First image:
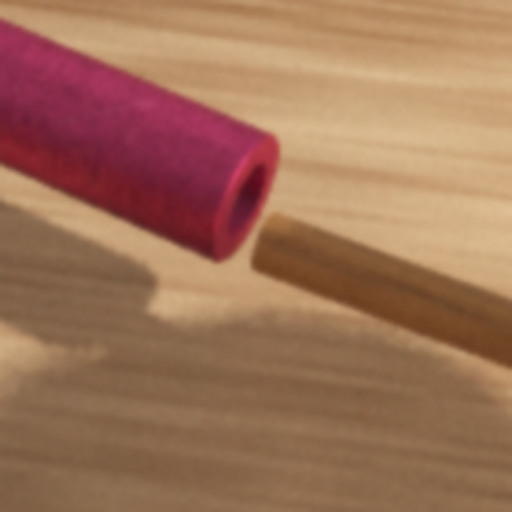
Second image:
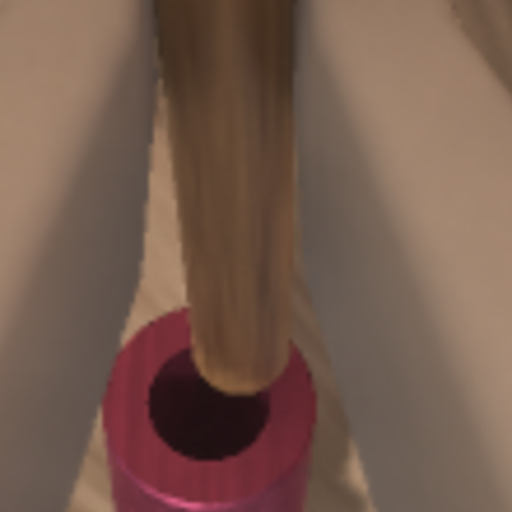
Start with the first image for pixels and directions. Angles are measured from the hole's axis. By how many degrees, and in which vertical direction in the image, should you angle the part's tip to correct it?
3° up
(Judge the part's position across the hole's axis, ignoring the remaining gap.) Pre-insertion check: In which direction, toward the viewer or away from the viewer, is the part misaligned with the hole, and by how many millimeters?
Away from the viewer, 1 mm
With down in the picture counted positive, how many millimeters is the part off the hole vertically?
4 mm
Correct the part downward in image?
No
